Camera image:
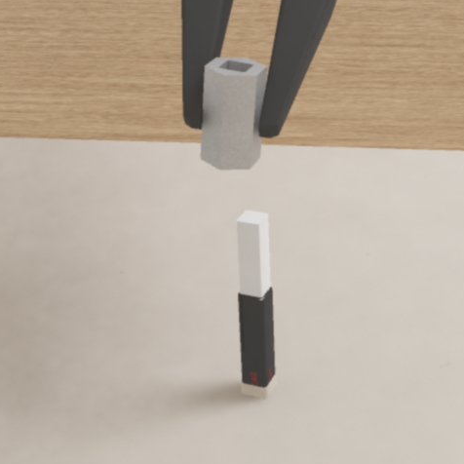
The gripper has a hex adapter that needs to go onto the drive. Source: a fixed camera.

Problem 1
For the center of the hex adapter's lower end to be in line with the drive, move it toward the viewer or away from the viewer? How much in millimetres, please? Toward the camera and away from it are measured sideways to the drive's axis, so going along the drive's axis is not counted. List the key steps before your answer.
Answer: Leading end at [230, 158], drive at [252, 217]
Gap along the axis ≈ 27.4 mm
Pushed straight on, it lands at [233, 225]
Its miss has a component of 7.7 px toward the viewer
Scale that way ≈ 1.21 px/mm
Offset = 7.7 / 1.21 = 6.4 mm
So: Away, 6.4 mm

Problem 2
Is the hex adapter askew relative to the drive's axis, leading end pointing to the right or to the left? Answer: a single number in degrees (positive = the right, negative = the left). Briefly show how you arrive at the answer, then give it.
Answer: Leading end at [230, 158]
30 mm back along its center line: [235, 81]
If it were straight, that would be at [226, 80]
The difference has a component of 8.6 px to the right
At about 2.85 px/mm, that's 8.6 / 2.85 = 3.0 mm
Its rear end leans asin(3.0 / 30) = 6° that way, so its leading end points to the left
So: -6
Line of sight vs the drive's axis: 63°
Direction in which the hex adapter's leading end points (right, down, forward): [-0.09, 0.92, 0.38]
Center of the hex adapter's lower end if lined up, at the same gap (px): [249, 151]
